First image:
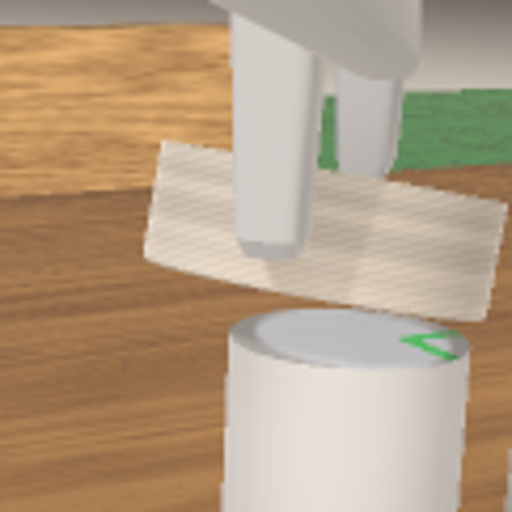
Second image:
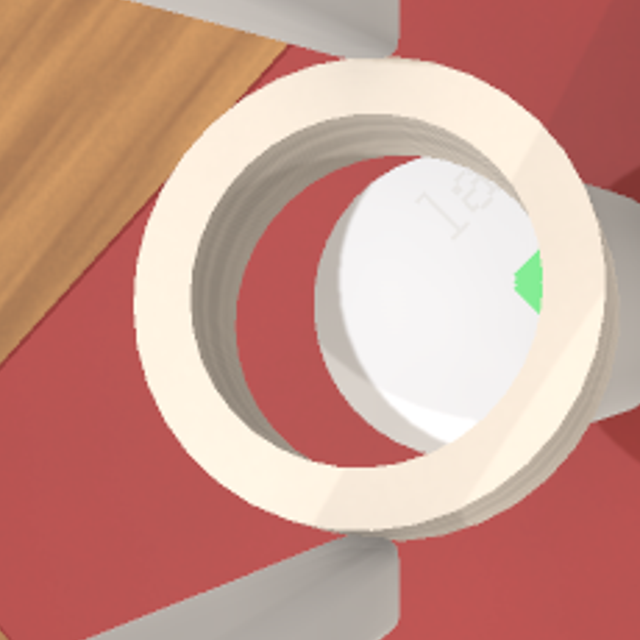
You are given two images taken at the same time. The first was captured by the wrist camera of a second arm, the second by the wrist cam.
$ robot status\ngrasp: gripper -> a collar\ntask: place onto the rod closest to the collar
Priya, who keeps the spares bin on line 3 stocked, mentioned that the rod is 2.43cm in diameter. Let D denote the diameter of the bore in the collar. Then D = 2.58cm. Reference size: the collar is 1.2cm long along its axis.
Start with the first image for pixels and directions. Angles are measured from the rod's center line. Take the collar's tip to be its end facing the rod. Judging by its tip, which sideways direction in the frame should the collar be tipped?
Right
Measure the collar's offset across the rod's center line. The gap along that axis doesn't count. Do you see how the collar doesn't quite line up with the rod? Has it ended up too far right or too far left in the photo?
It's ended up too far left.
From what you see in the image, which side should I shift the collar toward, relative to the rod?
The right
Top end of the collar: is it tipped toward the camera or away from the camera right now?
away
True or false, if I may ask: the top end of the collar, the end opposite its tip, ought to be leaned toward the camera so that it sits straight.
True
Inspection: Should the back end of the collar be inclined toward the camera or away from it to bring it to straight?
The back end should be inclined 10° toward the camera.
